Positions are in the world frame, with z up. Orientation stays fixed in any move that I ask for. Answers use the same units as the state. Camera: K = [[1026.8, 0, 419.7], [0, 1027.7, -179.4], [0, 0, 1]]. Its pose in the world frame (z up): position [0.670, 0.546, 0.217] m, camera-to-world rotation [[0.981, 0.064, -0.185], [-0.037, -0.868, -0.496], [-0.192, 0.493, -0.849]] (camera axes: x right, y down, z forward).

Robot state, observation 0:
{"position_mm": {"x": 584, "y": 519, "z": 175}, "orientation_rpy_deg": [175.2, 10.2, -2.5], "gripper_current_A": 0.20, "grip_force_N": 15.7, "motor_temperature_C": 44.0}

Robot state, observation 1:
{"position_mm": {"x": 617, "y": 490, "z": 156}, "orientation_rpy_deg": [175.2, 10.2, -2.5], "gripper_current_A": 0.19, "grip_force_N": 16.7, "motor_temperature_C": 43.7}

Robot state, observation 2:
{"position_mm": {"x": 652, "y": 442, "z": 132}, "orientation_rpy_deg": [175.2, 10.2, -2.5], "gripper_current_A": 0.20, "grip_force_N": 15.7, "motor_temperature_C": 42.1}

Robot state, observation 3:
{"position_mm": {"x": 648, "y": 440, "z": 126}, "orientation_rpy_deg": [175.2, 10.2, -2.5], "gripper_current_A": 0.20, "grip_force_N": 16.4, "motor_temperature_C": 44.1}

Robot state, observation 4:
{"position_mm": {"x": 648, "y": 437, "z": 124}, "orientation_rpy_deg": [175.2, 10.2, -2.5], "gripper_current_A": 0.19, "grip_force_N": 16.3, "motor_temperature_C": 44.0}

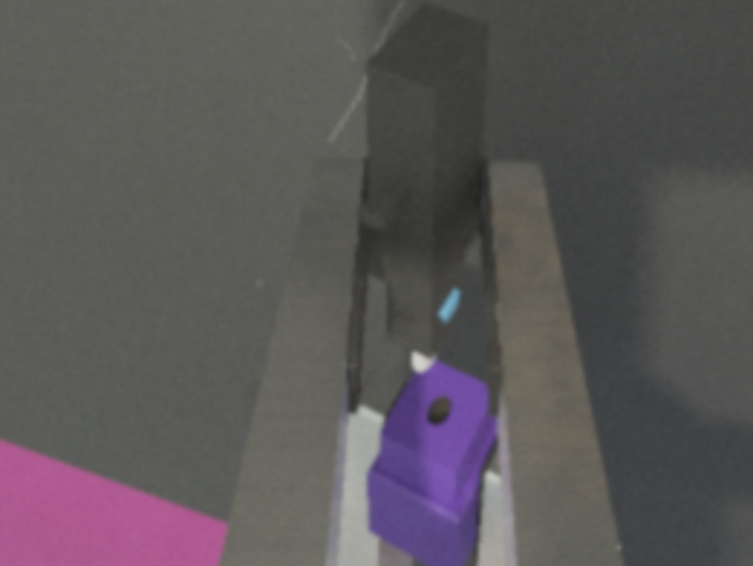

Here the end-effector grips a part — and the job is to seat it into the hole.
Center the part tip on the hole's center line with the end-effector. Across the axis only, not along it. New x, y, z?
{"x": 649, "y": 437, "z": 119}

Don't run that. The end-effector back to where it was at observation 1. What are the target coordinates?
{"x": 617, "y": 490, "z": 156}

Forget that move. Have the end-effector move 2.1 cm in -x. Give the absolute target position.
{"x": 627, "y": 437, "z": 124}
